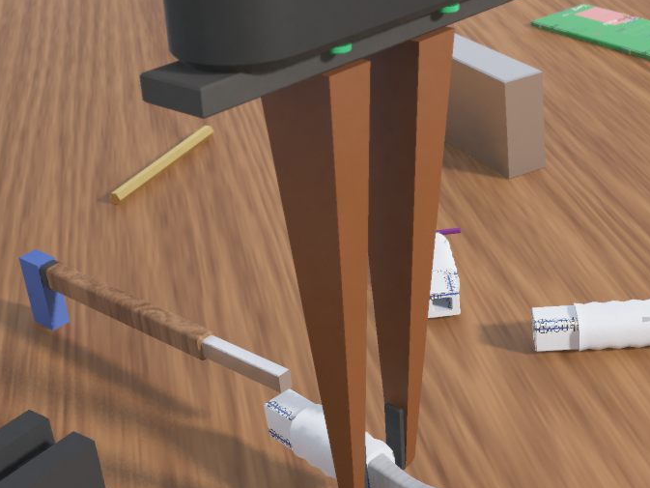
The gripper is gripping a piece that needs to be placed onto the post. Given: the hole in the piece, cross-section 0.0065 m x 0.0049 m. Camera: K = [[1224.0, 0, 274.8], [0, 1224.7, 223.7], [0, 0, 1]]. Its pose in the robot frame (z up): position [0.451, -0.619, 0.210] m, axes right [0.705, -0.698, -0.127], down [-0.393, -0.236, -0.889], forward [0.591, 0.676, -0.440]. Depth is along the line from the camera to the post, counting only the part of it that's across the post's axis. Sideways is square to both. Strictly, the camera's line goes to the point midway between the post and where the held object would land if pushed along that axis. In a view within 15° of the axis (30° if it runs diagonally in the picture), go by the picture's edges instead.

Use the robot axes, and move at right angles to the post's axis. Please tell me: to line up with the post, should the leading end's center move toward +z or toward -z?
+z
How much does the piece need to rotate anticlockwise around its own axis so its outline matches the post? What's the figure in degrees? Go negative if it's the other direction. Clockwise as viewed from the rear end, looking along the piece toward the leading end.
-2
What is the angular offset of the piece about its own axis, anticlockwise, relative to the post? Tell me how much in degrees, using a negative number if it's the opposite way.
2
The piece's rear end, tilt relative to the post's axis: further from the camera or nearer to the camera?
nearer
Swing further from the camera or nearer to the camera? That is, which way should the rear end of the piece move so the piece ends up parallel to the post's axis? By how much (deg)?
further, 4 deg
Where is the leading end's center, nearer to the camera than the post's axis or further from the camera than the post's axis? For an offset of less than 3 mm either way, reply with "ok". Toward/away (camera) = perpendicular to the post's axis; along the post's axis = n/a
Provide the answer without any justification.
ok
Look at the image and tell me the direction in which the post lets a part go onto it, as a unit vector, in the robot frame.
[0.00, 1.00, 0.00]
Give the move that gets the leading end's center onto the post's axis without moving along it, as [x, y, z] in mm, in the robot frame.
[7.6, 0.0, 4.0]
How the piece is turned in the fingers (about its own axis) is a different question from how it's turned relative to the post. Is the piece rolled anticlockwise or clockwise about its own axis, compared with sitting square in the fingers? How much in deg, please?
anticlockwise, 5 deg
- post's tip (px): (285, 381)
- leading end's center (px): (279, 412)
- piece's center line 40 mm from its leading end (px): (379, 474)
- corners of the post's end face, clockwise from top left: (278, 376), (289, 368), (292, 386), (281, 394)
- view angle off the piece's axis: 47 deg
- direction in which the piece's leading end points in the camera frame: [-0.62, -0.27, 0.73]
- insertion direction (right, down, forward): [-0.70, -0.24, 0.68]
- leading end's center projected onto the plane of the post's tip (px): (268, 406)
